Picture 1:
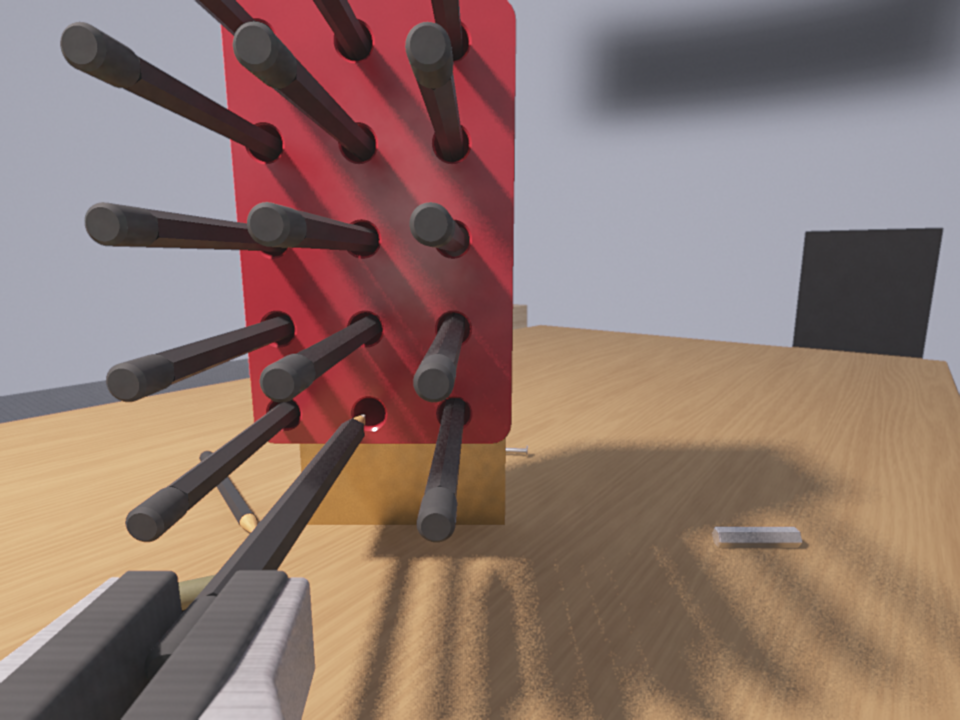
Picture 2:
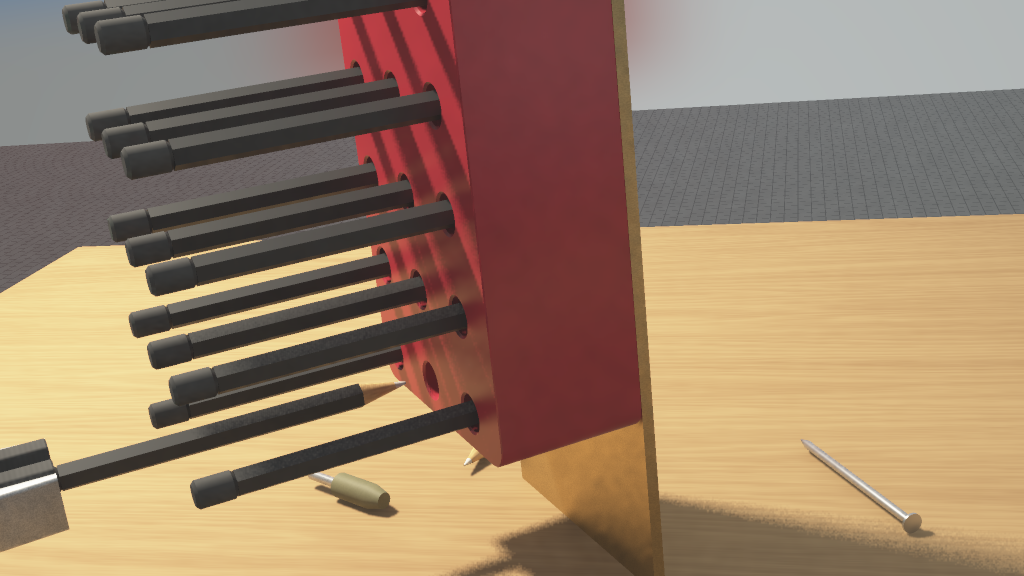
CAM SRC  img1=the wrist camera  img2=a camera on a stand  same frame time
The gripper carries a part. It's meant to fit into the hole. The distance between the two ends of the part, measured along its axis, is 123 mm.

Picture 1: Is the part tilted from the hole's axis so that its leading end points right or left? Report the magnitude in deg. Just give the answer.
0.0°
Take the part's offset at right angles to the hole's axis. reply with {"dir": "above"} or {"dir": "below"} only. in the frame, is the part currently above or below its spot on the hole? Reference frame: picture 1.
{"dir": "above"}
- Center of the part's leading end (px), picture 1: [363, 416]
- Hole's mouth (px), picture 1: [369, 413]
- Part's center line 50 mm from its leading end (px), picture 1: [324, 469]
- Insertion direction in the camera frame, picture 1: [0.00, -0.19, 0.98]
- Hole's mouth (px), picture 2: [430, 380]
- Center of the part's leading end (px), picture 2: [405, 382]
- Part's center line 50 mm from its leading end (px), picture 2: [259, 423]
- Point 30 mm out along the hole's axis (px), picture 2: [346, 404]
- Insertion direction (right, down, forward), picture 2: [0.89, -0.23, 0.39]
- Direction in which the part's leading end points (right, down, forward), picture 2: [0.89, -0.23, 0.39]
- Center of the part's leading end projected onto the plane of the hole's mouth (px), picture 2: [429, 375]
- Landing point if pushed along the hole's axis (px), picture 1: [368, 409]
